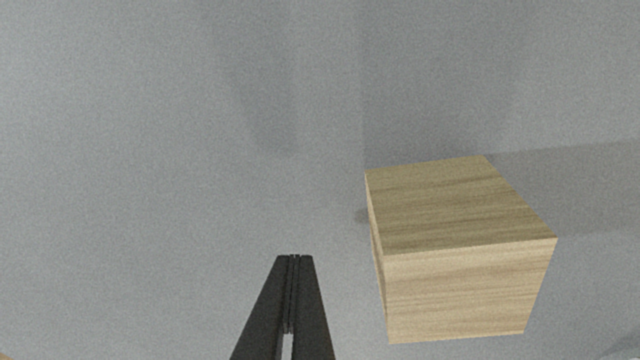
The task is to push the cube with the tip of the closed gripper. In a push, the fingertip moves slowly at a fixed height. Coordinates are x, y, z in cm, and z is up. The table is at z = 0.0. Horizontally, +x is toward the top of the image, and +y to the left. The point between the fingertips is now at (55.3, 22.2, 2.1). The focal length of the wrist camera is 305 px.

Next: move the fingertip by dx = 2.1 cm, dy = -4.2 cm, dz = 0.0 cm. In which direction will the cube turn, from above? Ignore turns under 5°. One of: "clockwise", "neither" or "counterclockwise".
clockwise

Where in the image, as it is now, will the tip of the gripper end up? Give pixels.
(423, 214)

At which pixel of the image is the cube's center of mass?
(437, 245)

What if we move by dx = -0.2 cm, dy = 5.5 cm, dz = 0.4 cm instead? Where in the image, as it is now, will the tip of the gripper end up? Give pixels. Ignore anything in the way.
(141, 270)

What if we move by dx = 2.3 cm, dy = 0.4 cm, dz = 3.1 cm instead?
(263, 291)
